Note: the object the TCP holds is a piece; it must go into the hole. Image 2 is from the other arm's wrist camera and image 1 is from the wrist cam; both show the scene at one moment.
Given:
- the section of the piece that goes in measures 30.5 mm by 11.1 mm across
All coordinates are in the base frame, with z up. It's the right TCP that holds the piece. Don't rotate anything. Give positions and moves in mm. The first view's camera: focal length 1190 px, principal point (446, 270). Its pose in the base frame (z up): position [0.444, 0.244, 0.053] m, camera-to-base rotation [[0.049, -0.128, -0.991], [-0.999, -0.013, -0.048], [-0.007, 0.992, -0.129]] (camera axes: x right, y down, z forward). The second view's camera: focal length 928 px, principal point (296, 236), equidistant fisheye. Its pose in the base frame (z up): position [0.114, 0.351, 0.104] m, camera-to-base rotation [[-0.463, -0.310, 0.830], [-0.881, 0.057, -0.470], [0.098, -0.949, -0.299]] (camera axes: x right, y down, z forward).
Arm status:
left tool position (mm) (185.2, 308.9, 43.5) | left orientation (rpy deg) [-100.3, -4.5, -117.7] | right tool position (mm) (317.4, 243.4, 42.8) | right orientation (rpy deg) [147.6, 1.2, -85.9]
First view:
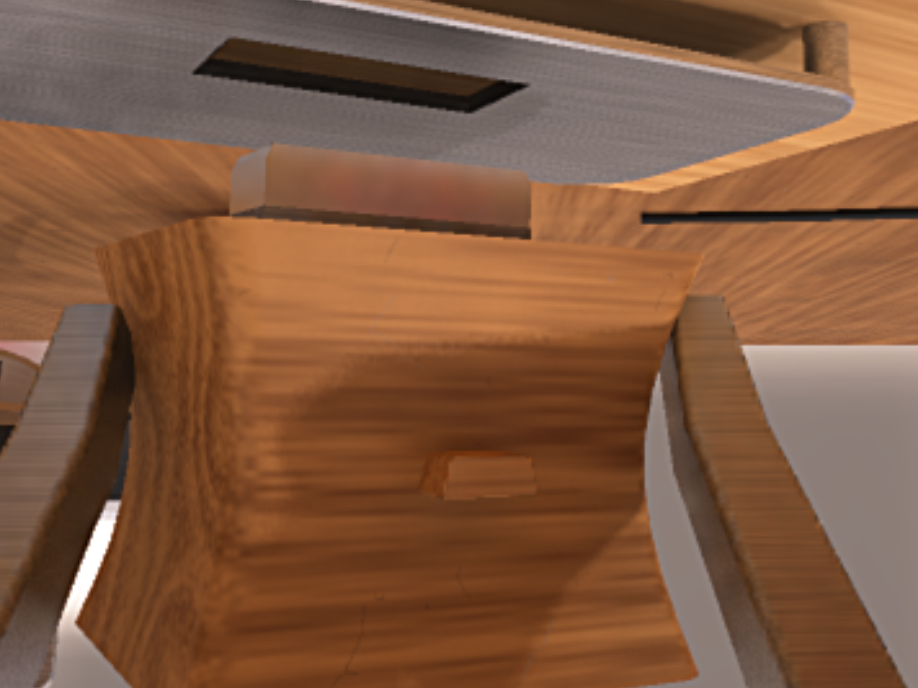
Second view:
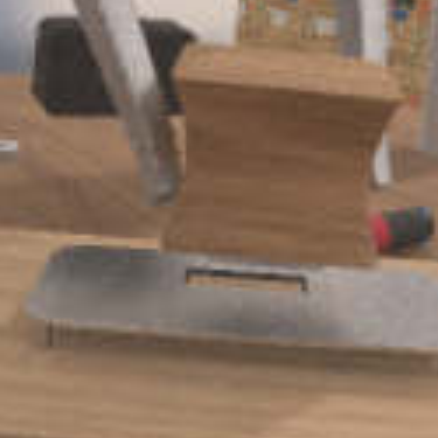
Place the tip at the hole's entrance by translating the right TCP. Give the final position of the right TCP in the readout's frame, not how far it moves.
(322.9, 245.7, 35.1)
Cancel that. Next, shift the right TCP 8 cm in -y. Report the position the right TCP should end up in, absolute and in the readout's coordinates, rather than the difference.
(317.4, 163.4, 42.8)
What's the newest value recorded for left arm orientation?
[-100.3, -4.5, -117.7]
